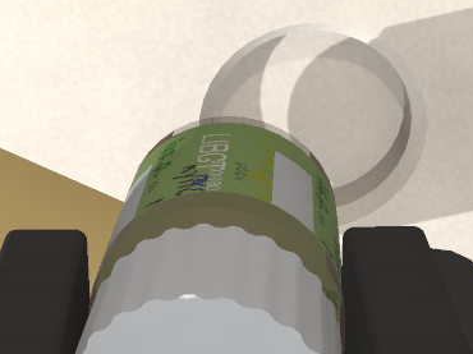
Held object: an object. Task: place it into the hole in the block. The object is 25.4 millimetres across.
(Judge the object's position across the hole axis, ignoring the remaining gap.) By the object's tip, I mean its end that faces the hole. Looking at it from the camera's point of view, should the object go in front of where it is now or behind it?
front
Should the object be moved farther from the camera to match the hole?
No
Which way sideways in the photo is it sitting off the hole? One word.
left
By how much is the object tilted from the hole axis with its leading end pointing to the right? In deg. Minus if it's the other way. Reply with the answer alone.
5
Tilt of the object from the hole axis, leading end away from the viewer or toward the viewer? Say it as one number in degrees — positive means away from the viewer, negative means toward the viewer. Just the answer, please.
5
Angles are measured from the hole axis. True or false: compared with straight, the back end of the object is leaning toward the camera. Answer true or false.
true
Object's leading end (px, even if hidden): (232, 206)
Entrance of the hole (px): (312, 129)
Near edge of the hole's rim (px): (302, 36)
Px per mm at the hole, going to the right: 7.7
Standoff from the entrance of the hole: 8.9 mm
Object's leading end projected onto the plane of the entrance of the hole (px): (231, 170)
